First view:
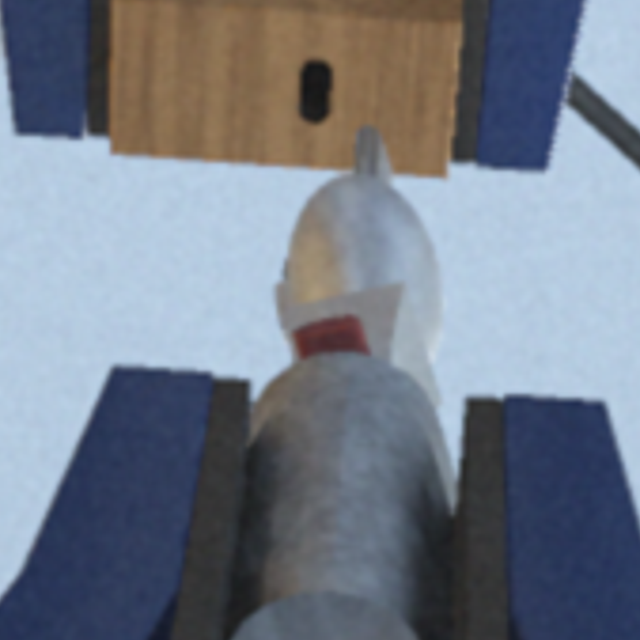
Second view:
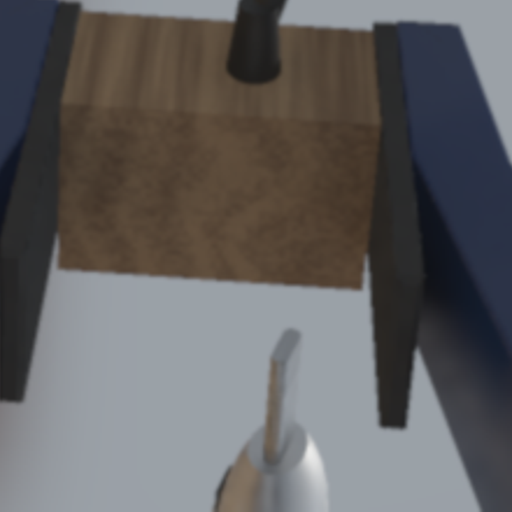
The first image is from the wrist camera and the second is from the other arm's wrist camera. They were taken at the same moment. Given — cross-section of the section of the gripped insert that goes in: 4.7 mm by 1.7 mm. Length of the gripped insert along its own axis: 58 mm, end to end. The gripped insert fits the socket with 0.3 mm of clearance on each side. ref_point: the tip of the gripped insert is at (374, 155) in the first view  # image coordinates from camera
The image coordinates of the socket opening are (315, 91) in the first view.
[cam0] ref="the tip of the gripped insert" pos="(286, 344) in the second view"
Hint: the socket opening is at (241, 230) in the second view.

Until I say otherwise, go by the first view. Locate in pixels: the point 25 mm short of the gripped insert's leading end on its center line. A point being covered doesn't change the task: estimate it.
(361, 347)

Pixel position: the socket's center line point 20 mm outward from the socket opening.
(298, 250)

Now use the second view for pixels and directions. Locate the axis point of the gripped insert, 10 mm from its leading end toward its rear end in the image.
(278, 443)

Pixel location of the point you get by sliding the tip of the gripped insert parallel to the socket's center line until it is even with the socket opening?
(295, 246)

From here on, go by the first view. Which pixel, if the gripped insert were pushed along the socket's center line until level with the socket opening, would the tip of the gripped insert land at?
(379, 77)

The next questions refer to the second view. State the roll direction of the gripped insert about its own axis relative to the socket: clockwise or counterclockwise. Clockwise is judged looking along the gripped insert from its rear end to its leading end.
Counterclockwise

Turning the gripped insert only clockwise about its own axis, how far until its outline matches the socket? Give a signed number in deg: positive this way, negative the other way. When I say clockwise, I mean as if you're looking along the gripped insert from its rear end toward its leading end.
+19

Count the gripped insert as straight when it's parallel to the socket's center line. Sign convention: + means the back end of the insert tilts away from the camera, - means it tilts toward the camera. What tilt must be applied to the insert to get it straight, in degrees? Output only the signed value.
+5

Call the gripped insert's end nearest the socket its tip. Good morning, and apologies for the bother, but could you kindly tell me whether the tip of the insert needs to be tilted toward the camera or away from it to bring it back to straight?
Toward

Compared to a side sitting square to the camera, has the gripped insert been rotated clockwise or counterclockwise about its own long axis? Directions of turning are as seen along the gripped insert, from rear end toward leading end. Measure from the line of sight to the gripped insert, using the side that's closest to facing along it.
Counterclockwise

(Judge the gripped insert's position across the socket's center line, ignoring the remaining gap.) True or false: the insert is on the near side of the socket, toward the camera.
True

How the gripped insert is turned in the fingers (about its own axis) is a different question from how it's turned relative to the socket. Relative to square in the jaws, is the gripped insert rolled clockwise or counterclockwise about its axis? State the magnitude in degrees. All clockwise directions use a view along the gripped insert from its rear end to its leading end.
Counterclockwise, 19°
